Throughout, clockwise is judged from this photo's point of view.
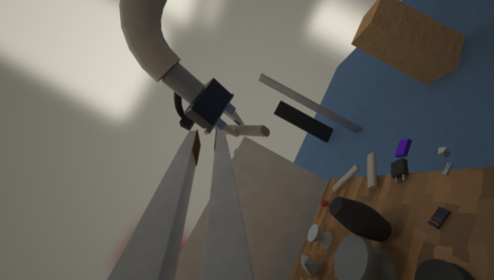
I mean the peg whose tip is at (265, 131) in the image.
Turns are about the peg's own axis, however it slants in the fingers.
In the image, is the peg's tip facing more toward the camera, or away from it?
toward
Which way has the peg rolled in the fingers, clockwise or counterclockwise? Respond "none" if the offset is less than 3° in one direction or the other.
counterclockwise
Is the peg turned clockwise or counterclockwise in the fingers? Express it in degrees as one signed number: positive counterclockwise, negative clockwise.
12
